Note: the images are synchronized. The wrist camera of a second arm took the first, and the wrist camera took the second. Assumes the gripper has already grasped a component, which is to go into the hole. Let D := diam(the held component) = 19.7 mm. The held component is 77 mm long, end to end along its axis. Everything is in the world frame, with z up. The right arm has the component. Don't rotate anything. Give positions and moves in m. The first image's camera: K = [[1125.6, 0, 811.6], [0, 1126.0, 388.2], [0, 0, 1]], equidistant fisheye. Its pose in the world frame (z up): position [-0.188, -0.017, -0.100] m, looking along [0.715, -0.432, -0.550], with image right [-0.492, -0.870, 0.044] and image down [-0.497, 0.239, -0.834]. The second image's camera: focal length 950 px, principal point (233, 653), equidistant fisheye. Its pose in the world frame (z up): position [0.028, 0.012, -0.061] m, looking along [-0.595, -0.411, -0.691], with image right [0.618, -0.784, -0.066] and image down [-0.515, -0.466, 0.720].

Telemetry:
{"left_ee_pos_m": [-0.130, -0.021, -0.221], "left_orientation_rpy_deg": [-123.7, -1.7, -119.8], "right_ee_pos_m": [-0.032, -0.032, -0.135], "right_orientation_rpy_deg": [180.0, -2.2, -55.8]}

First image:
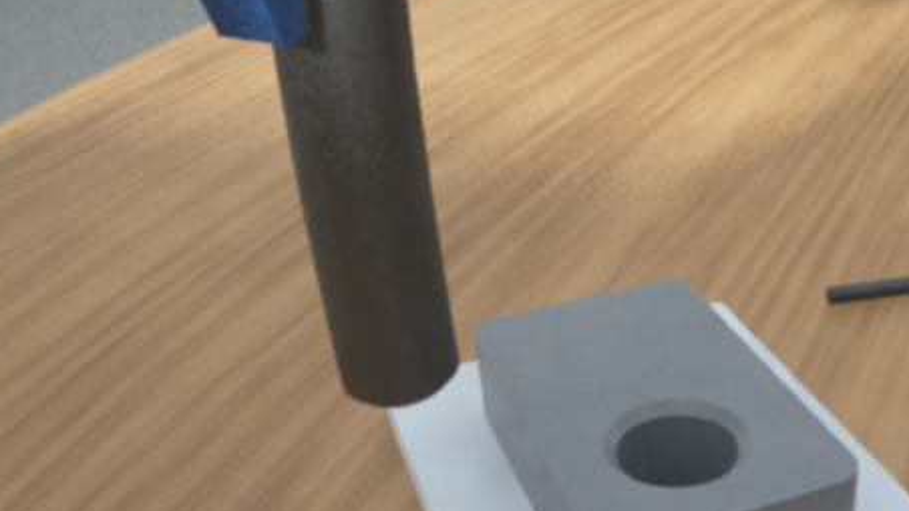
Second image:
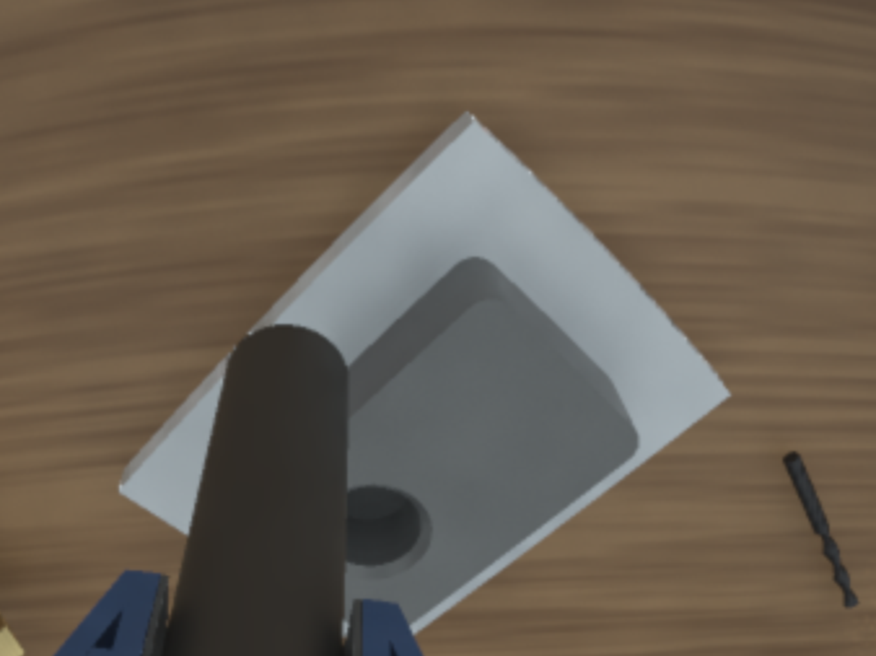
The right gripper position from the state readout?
[-0.032, -0.032, -0.135]

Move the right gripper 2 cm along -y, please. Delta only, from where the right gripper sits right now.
[0.000, -0.020, 0.000]
